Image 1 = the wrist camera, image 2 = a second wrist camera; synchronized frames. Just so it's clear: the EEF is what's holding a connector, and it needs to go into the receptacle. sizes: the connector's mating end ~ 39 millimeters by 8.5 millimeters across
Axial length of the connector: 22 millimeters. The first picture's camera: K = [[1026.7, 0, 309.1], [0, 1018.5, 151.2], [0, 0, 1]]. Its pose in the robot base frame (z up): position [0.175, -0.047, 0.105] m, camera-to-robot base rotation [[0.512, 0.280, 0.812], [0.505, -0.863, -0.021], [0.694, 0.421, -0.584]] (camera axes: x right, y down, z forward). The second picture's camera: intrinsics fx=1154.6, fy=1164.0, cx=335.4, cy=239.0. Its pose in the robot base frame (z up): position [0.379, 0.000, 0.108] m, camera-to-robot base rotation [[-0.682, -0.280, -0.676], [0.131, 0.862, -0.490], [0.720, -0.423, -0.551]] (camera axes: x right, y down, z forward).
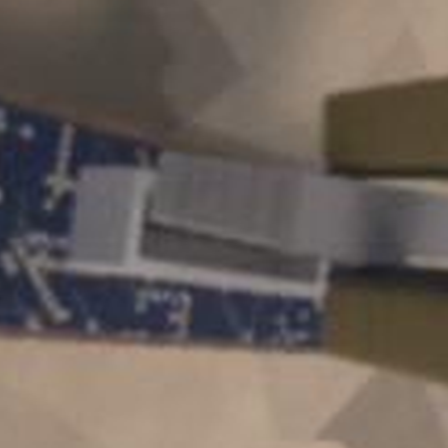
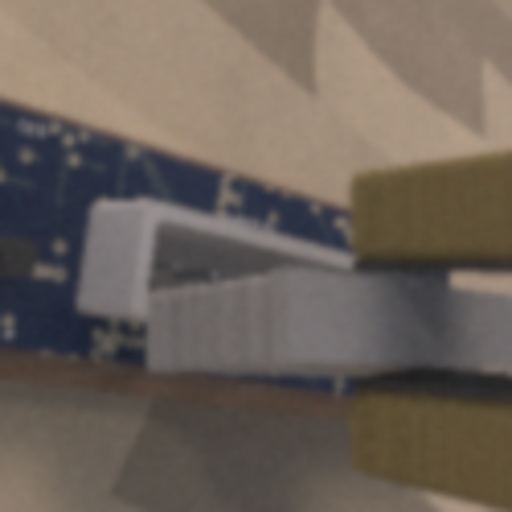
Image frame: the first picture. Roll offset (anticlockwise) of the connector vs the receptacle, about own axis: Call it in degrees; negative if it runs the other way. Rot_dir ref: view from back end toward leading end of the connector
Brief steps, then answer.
Across its leading end, its midline runs from (247, 225) to (257, 165)
Matched to the receptacle, that would run from (245, 225) to (259, 165)
So it's rolled about 5° anticlockwise
Answer: 5
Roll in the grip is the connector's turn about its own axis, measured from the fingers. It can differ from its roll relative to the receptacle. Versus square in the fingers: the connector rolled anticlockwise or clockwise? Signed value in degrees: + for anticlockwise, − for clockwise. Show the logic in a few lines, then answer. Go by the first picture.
Across its leading end, its midline runs from (247, 225) to (257, 165)
Square in the fingers, that would run from (249, 225) to (255, 164)
So it's rolled about 6° clockwise
Answer: -6
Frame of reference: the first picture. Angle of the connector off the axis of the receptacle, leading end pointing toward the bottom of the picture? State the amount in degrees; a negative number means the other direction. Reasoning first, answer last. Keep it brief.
Leading end at (252, 195)
20 mm back along its center line: (375, 219)
If it were straight, that would be at (377, 201)
The difference has a component of 18.0 px toward the bottom of the picture
At about 7.92 px/mm, that's 18.0 / 7.92 = 2.3 mm
Its back end leans asin(2.3 / 20) = 7° that way, so its leading end points toward the top of the picture
Answer: -7
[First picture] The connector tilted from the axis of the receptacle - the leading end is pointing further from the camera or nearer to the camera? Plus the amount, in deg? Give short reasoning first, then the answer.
If it were straight, the connector would be seen about 52° from end-on
It's seen about 52° from end-on
Its back end leans 52 - 52 = 0°
Answer: 0°
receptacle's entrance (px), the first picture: (242, 240)
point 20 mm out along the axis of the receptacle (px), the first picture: (367, 250)
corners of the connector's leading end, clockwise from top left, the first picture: (159, 150), (336, 176), (327, 231), (147, 219)
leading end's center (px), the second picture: (272, 338)
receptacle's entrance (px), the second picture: (276, 287)
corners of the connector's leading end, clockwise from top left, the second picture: (145, 292), (375, 312), (377, 376), (145, 370)
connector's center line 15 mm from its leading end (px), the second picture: (366, 329)
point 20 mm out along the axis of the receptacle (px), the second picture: (402, 289)
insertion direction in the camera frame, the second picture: [-0.74, 0.01, 0.67]
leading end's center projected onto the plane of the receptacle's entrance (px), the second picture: (269, 338)
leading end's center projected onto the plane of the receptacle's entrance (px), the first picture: (248, 195)
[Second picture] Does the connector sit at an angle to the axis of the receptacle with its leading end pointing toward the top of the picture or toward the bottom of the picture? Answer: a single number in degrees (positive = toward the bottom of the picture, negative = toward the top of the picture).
7
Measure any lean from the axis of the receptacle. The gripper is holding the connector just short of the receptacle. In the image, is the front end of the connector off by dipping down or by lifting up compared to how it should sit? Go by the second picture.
down
